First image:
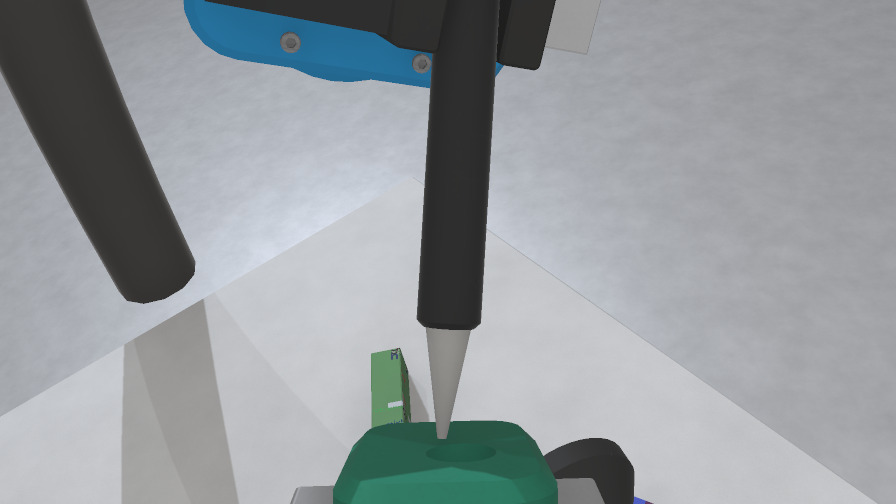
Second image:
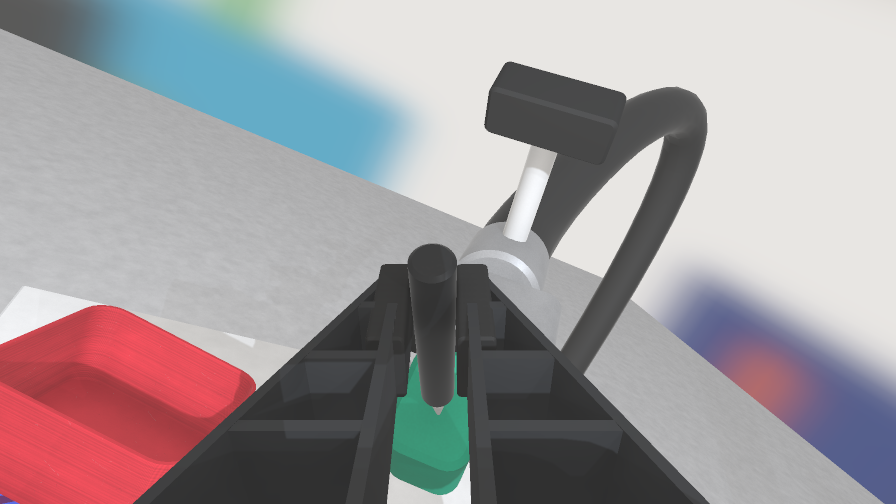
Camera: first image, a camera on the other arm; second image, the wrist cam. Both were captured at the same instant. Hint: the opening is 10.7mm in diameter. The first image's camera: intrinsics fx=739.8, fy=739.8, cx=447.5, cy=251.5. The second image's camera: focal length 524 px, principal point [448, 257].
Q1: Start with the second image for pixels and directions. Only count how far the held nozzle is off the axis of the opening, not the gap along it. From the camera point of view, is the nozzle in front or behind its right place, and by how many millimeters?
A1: In front, 8.1 mm

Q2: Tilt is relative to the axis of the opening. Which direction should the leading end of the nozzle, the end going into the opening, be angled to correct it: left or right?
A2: left

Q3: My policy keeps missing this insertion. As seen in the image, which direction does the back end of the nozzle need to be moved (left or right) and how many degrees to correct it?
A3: Right, 4.8 degrees

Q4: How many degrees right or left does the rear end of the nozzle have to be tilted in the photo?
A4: 4.8° right.
